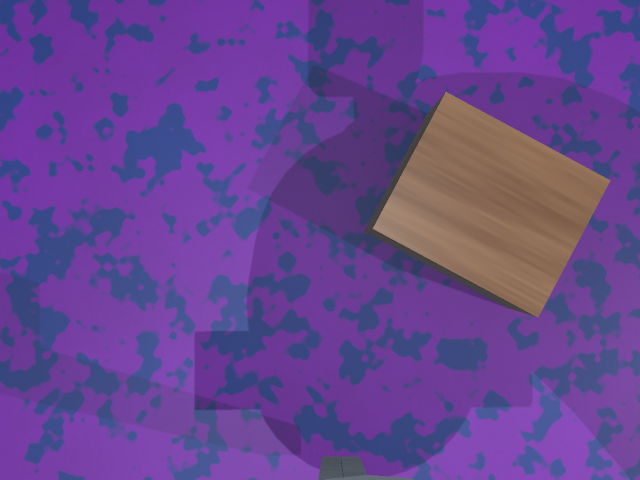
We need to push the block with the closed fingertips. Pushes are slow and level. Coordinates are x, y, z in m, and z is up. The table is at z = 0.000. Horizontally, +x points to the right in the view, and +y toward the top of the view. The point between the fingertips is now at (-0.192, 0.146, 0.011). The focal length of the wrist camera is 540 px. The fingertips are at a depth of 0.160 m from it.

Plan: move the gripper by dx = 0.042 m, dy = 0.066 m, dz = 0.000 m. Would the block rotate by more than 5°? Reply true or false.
true
